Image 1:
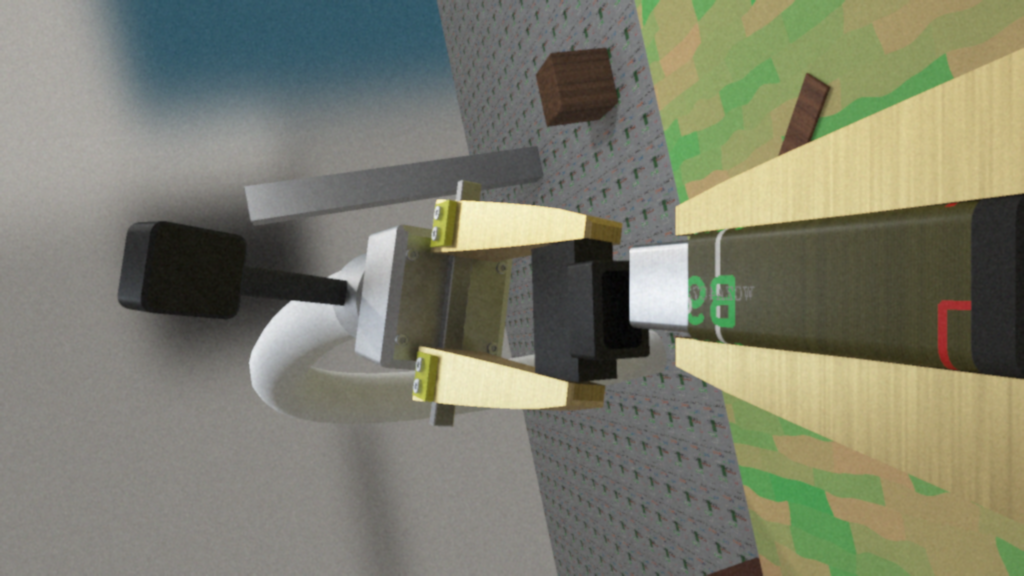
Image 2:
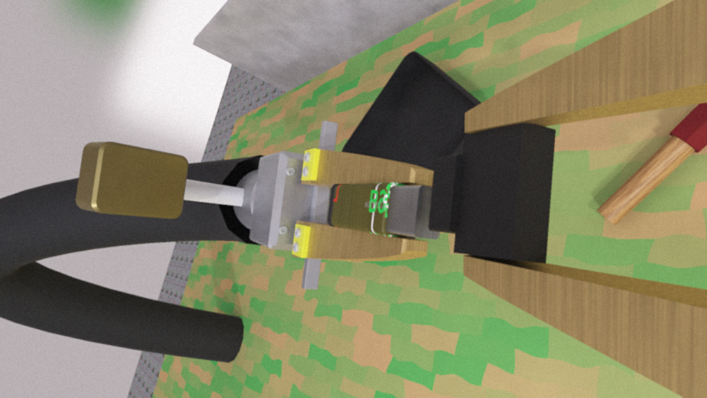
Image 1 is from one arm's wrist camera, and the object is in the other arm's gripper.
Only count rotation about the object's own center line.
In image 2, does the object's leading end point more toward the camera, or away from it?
away

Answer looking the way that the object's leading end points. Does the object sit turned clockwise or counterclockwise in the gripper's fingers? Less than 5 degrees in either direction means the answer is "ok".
clockwise

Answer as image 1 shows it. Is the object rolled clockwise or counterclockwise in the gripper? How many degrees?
counterclockwise, 8 degrees
